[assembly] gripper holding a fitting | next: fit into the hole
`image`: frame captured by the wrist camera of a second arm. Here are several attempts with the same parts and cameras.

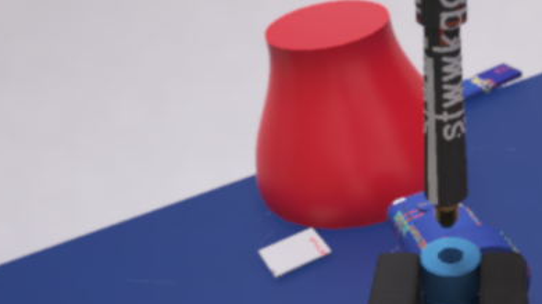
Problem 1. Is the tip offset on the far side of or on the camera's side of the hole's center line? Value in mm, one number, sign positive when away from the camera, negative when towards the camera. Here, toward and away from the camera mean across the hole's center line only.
-3

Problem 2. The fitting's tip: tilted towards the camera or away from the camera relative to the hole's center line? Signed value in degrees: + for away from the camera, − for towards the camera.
0

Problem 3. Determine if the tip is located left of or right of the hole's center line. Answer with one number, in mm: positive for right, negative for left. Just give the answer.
-1

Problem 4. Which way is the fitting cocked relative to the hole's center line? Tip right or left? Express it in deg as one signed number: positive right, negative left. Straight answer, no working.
0
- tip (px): (446, 224)
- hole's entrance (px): (450, 254)

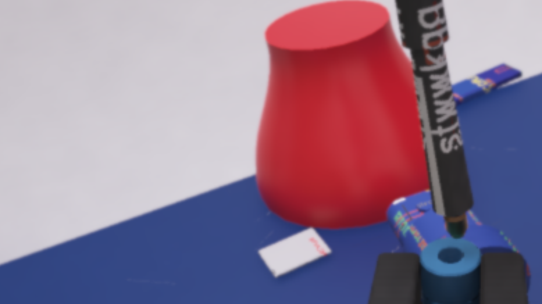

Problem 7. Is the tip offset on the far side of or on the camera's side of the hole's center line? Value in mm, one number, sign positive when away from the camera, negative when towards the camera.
0

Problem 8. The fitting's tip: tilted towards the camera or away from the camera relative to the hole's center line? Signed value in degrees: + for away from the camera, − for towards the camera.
-3

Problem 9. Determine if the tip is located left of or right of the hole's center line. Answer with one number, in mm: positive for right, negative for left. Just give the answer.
+2

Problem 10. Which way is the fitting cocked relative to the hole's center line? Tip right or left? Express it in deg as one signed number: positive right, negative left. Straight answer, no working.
+7
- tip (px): (458, 235)
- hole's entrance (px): (450, 254)

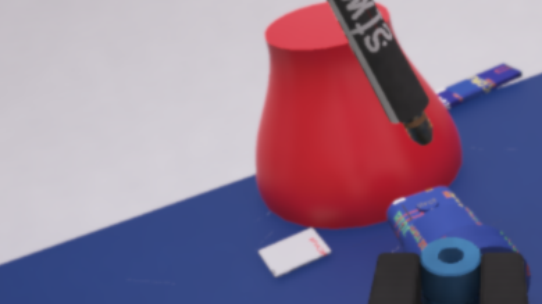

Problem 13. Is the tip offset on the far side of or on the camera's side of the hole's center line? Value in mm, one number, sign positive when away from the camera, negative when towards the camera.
+2

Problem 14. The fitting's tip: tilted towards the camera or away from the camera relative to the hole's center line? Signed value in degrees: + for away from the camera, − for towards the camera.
0

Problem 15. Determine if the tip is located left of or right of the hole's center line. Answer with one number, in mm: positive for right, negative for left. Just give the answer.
-4

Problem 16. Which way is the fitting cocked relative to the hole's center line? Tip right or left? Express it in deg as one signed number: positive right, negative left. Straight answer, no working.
+23
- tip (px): (426, 141)
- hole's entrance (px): (450, 254)

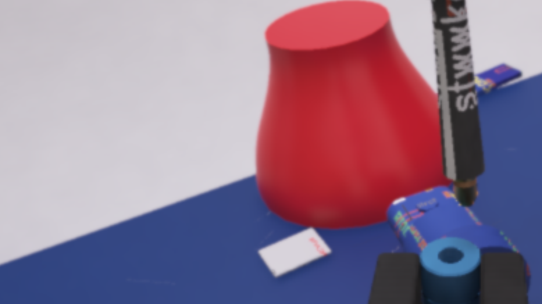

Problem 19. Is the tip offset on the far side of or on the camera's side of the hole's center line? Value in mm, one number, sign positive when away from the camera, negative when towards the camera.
+2

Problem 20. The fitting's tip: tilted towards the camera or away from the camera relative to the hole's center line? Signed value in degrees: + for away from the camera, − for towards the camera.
-7

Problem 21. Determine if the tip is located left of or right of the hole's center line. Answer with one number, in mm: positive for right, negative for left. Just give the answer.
+3

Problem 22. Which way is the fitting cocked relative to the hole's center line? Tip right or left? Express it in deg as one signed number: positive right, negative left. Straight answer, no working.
+4
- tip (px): (467, 203)
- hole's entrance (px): (450, 254)

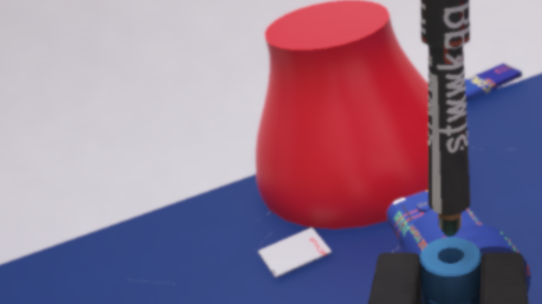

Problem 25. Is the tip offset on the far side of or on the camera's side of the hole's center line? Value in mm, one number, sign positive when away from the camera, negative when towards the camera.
0

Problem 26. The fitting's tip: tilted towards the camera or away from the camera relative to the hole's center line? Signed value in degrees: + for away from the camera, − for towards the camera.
0

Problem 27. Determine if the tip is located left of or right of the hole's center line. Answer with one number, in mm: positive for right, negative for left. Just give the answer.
0

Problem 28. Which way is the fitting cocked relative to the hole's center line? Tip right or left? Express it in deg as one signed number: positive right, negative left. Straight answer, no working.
0
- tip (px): (450, 232)
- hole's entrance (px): (450, 254)

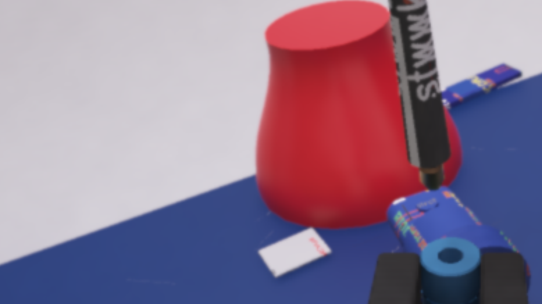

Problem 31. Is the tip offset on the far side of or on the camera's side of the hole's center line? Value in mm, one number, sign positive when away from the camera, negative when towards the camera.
+1

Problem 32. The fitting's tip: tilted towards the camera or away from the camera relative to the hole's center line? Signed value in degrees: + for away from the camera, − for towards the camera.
+2

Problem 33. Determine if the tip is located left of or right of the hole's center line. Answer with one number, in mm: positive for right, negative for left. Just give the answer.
-3

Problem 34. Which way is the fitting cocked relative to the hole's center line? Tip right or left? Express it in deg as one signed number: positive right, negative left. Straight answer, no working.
+5
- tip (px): (433, 187)
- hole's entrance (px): (450, 254)

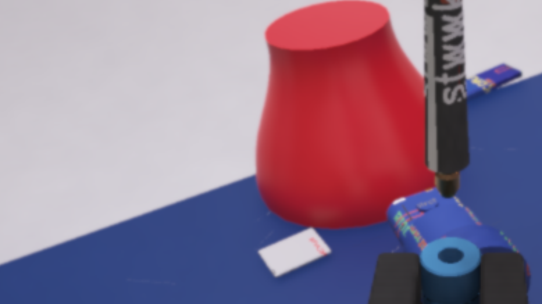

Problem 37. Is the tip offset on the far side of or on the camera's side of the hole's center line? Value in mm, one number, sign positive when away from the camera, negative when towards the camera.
-2

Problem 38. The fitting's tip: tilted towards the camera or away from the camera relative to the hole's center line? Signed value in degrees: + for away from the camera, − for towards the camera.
0

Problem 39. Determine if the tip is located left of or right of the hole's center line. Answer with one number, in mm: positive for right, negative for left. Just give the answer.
0

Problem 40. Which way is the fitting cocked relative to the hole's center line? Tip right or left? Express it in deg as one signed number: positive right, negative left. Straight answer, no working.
0
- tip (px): (447, 194)
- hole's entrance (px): (450, 254)

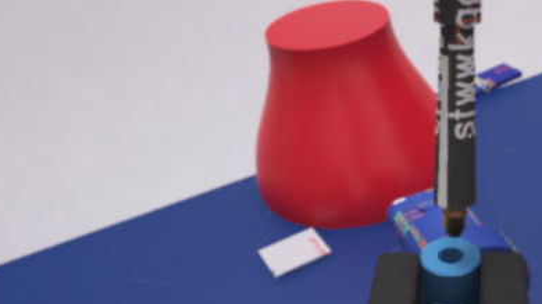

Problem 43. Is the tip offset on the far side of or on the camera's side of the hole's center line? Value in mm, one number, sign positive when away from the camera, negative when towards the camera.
-3

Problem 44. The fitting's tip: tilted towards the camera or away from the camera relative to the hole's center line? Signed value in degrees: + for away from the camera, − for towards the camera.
-12

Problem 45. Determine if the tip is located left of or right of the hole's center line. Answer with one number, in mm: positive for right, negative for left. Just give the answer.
+1

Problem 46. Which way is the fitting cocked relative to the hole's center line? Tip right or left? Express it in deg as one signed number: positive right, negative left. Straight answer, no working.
-2
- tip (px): (454, 234)
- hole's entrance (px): (450, 254)
